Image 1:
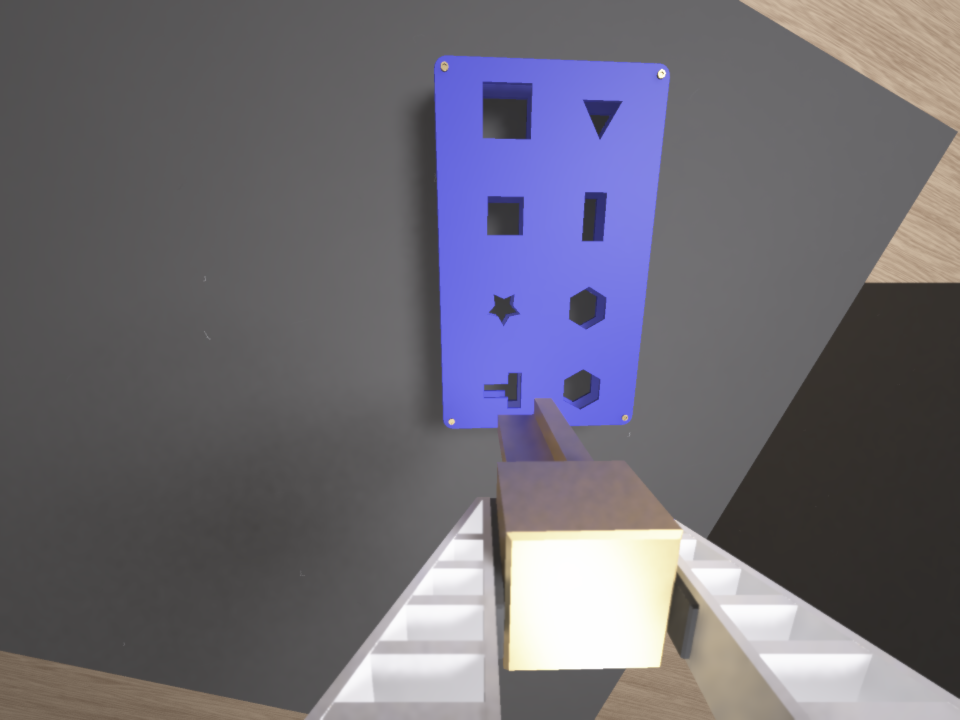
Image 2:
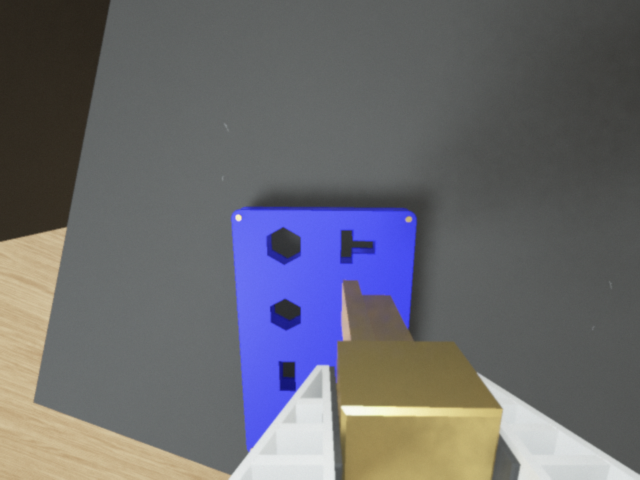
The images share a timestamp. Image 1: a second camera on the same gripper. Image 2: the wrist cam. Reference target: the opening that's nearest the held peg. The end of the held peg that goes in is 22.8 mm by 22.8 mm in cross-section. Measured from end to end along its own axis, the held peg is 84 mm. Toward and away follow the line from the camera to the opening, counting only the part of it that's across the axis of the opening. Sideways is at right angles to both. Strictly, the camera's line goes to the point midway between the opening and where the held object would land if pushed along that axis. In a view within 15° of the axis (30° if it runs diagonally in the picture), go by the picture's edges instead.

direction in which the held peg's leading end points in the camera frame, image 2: [0.02, -0.23, 0.97]
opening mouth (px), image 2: (358,247)
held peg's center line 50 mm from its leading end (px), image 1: (549,494)
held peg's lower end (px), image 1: (523,423)
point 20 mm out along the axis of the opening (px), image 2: (360,255)
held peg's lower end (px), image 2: (365,302)

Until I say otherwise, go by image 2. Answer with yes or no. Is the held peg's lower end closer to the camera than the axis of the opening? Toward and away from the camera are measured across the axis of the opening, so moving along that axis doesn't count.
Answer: no
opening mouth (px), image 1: (502,391)

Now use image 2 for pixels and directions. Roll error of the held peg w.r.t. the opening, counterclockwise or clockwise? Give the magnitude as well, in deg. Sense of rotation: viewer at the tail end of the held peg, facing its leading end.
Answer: 0°
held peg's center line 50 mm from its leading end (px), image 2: (386,370)

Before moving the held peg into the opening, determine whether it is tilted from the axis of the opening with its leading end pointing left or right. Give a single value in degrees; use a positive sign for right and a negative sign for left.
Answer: -2

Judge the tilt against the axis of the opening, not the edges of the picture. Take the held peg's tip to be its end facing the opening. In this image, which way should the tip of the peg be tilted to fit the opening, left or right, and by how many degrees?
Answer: Right, 2 degrees
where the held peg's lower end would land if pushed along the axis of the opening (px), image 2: (356,259)
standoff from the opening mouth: 70.1 mm
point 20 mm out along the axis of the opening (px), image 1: (506,401)
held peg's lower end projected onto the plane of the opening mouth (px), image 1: (503,377)
